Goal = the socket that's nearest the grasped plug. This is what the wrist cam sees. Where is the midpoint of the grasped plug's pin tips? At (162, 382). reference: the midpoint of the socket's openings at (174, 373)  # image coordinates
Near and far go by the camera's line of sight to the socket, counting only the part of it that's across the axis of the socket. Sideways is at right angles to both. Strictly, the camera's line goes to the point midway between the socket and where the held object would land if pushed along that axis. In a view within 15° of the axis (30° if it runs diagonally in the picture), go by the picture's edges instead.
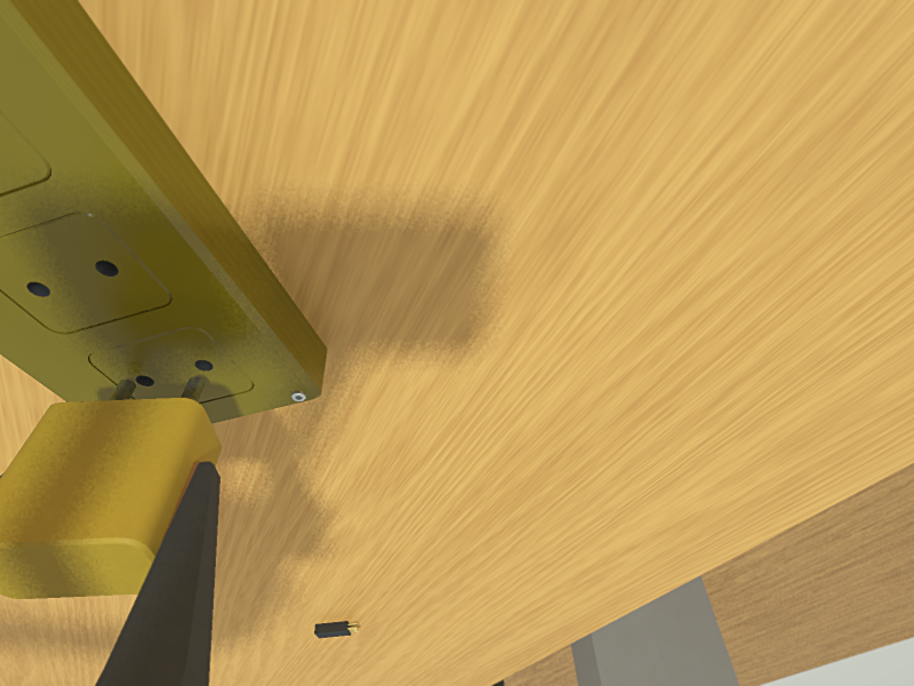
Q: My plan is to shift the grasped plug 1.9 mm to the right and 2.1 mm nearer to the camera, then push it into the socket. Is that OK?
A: No. Swing the grasped plug's tail end 4 degrees to the right and 4 degrees further from the camera, pivoting on its tip. Turn it 16 degrees anticlockwise, as seen from its tail end. Then make that move, and push it straight in.
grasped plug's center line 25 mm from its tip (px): (125, 456)
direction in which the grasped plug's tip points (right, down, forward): [-0.04, -0.66, 0.75]
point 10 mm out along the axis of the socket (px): (163, 402)
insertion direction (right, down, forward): [-0.06, -0.72, 0.69]
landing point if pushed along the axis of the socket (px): (165, 375)
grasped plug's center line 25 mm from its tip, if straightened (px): (132, 461)
